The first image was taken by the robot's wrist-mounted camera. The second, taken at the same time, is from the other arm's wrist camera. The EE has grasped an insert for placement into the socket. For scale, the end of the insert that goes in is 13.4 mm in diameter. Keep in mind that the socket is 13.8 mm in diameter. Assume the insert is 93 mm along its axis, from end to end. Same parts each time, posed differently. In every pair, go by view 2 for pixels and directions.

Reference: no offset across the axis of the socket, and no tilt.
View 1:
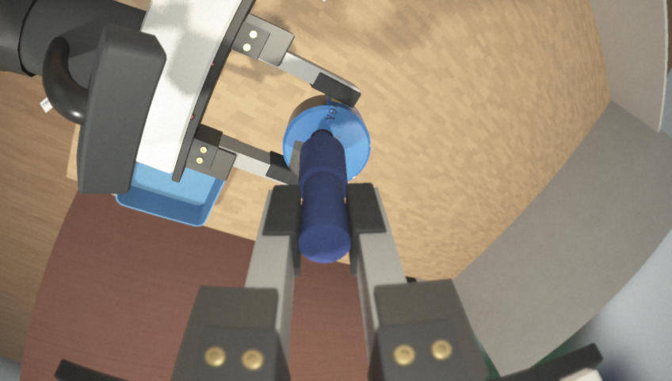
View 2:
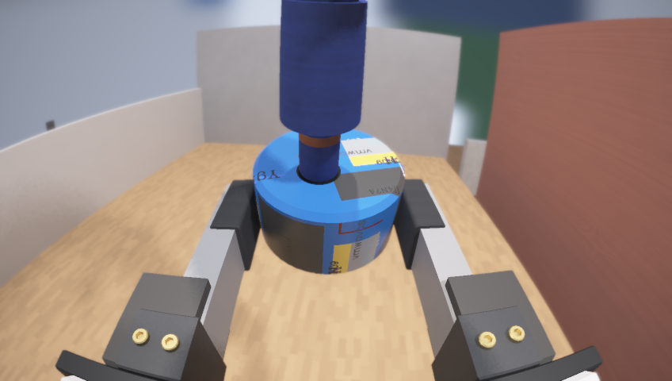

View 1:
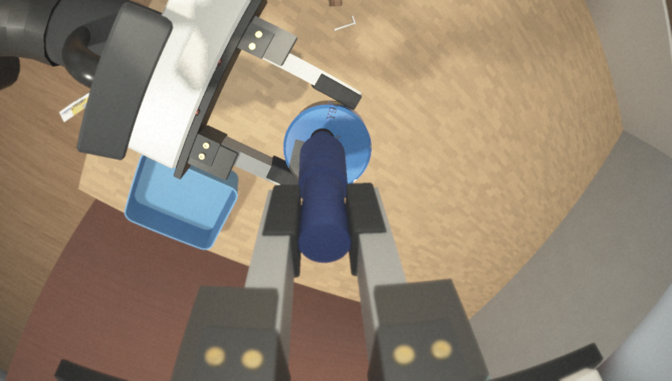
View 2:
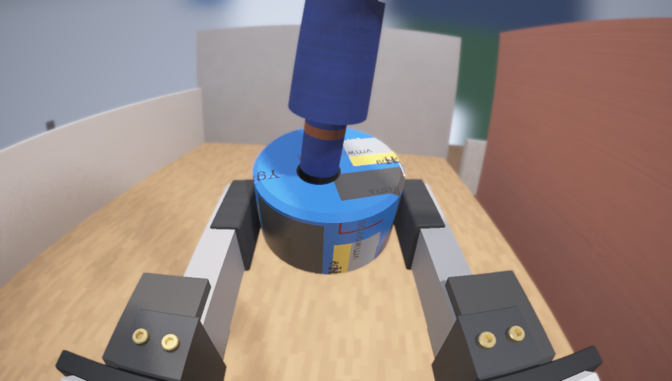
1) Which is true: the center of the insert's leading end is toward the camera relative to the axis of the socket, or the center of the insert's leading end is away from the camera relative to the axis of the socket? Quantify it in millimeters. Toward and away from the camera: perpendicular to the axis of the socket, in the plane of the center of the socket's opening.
0.1 mm toward

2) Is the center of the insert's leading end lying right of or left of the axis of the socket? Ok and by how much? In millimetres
0.1 mm right
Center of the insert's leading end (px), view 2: (319, 167)
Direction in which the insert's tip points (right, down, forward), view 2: [-0.15, 0.83, 0.54]

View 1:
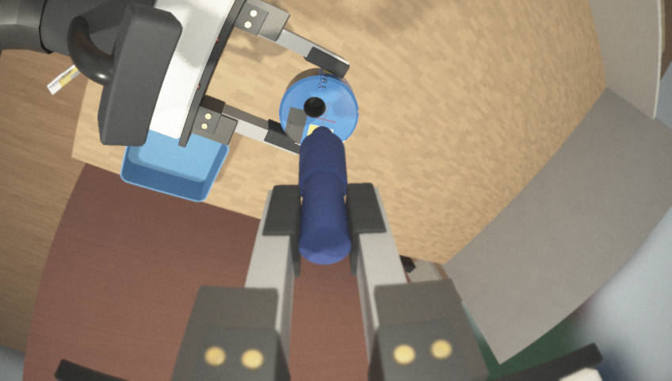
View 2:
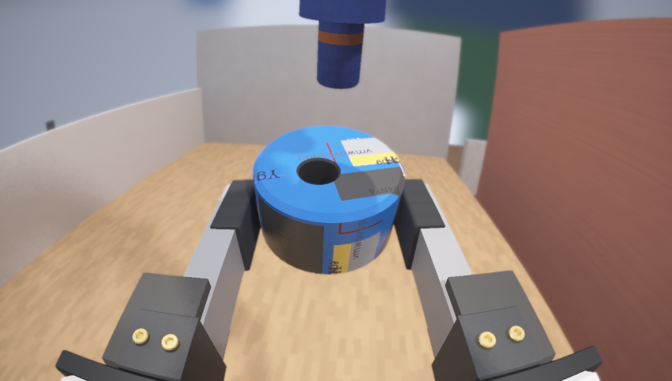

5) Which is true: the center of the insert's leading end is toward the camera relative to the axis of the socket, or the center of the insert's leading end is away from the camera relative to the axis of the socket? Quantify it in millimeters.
8.3 mm away

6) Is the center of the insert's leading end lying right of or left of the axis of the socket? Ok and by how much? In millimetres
5.0 mm right
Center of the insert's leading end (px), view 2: (337, 81)
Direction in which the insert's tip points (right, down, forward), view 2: [-0.05, 0.76, 0.65]

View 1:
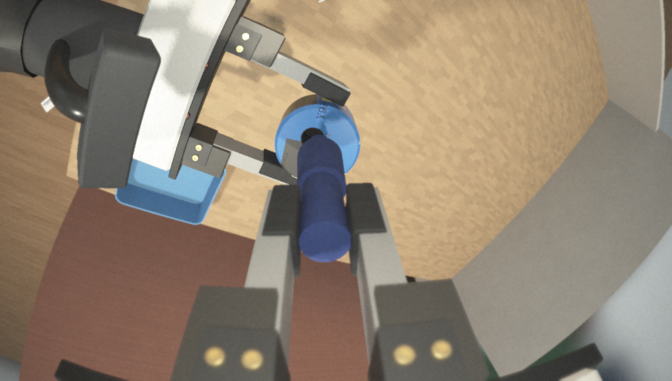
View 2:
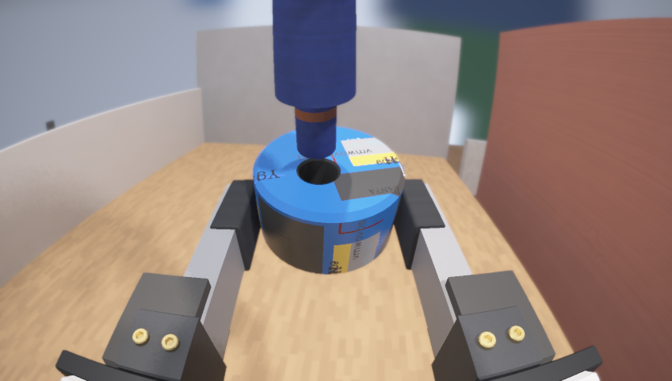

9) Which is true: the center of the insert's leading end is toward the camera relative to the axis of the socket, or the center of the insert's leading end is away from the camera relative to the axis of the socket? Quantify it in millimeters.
4.0 mm away

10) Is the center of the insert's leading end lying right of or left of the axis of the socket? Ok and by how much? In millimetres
0.9 mm left
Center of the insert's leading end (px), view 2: (316, 148)
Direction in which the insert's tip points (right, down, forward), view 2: [-0.01, 0.76, 0.65]

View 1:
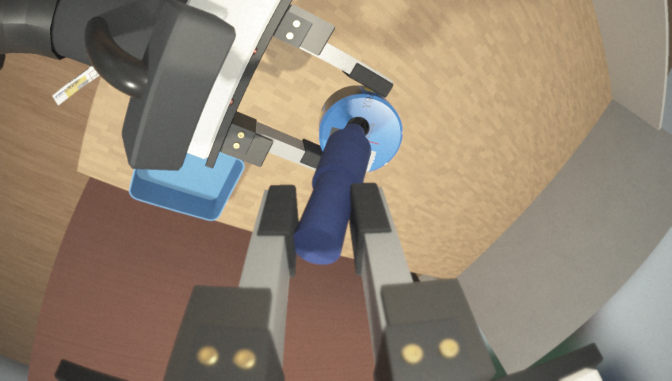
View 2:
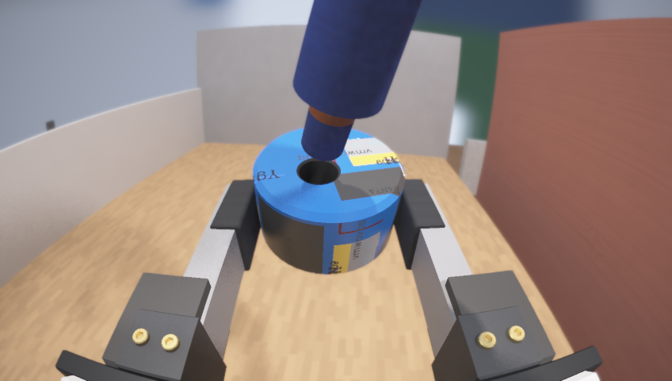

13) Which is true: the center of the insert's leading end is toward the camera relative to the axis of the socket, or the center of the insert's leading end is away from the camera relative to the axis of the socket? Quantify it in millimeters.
4.0 mm toward

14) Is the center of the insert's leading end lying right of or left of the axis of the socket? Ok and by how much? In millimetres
0.9 mm right
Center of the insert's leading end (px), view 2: (322, 146)
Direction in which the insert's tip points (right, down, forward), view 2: [-0.24, 0.62, 0.75]
